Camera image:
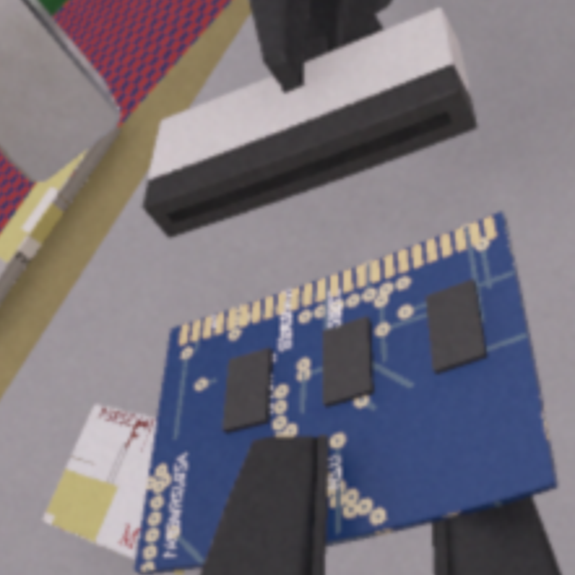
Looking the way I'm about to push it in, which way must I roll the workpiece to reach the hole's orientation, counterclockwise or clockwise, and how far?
Clockwise, 2°.
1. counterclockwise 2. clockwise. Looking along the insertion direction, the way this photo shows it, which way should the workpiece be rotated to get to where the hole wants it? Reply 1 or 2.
2
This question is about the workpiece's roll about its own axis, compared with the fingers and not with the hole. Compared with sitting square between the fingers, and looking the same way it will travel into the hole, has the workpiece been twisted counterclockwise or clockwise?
counterclockwise
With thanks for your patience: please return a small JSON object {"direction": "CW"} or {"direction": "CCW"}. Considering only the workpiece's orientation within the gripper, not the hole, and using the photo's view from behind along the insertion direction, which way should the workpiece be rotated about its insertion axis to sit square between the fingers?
{"direction": "CW"}
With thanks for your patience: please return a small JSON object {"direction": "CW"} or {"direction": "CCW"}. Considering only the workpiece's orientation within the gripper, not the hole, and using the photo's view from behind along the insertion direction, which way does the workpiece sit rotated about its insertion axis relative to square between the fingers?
{"direction": "CCW"}
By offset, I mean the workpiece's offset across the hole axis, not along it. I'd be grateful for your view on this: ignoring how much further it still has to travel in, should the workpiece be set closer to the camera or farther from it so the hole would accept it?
farther
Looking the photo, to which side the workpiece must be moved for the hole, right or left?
Left
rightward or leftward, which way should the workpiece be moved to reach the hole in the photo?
leftward
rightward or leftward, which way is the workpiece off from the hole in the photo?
rightward
